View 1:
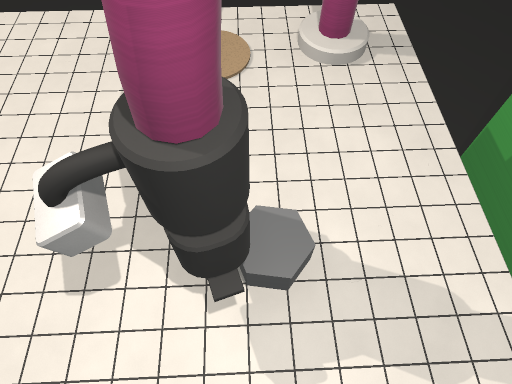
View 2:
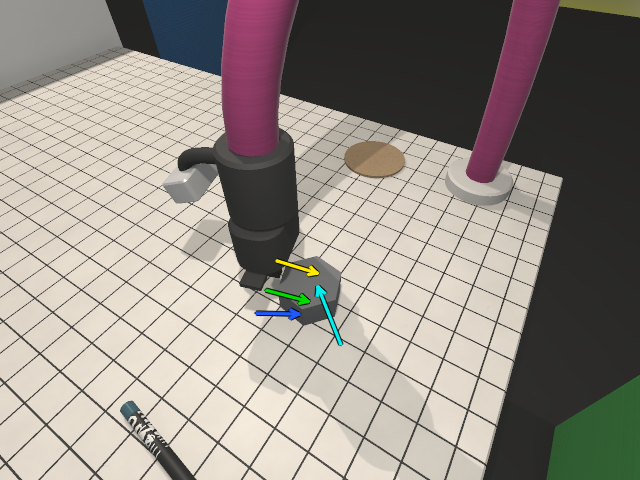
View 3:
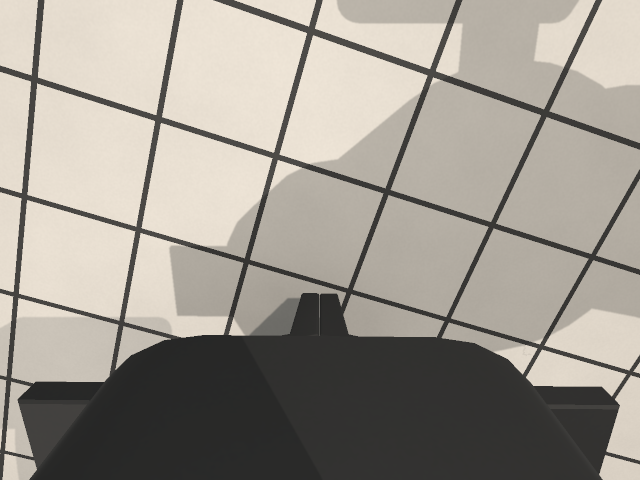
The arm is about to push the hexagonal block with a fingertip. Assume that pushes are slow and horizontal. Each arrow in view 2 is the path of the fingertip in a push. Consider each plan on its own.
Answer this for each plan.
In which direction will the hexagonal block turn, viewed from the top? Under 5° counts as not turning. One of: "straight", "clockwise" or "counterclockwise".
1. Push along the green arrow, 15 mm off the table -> counterclockwise
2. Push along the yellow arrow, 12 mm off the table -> clockwise
